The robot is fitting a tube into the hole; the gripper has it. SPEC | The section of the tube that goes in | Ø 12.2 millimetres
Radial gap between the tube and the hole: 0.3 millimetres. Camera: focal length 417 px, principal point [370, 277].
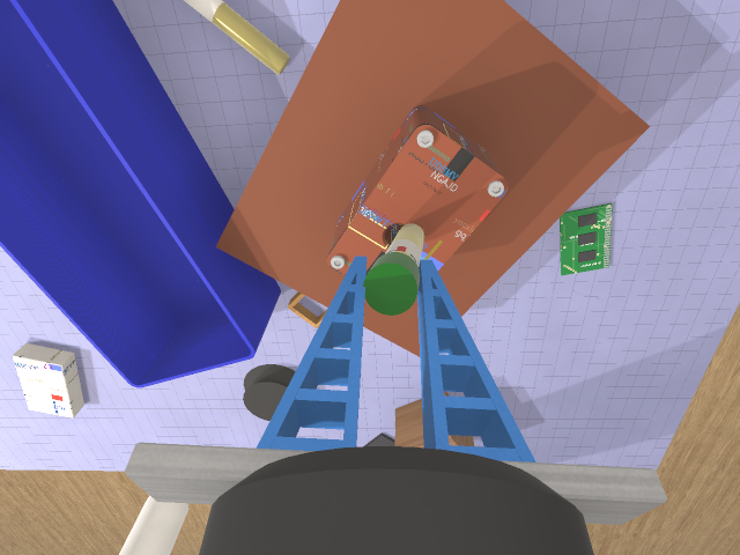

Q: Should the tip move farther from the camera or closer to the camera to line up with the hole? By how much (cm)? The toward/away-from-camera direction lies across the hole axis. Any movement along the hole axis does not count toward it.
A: Farther, 0.13 cm
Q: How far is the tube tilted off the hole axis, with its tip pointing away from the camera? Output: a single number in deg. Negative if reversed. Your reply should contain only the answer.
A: 17
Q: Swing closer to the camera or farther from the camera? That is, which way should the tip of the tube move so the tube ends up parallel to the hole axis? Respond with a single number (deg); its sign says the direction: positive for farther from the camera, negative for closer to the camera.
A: -17
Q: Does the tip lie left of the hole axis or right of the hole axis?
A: Right
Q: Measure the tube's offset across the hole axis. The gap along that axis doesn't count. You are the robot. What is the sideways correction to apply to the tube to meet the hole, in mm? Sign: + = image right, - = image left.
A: -6.1 mm
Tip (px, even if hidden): [411, 236]
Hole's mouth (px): [398, 237]
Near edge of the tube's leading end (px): [411, 224]
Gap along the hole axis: 0.28 cm
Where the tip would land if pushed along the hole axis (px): [411, 233]
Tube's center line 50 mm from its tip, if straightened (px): [415, 299]
